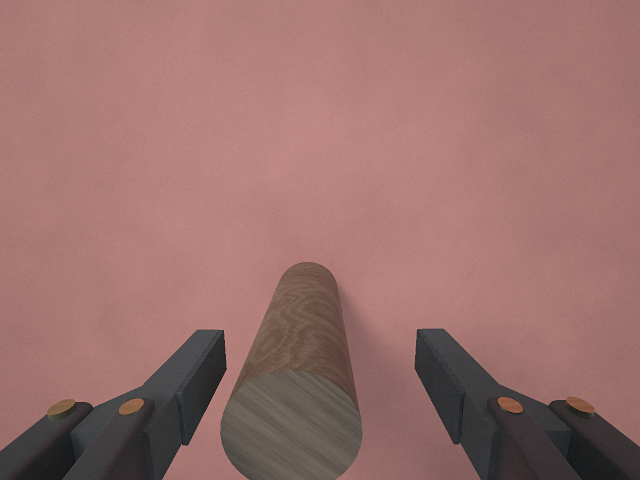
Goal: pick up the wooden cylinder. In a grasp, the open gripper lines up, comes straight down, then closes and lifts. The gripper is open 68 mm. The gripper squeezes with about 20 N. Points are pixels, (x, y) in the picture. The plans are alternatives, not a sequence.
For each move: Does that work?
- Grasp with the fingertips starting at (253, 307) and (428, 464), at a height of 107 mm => No.
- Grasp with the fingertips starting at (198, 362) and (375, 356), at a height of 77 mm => Yes.
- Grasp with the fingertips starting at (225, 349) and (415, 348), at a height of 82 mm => Yes.
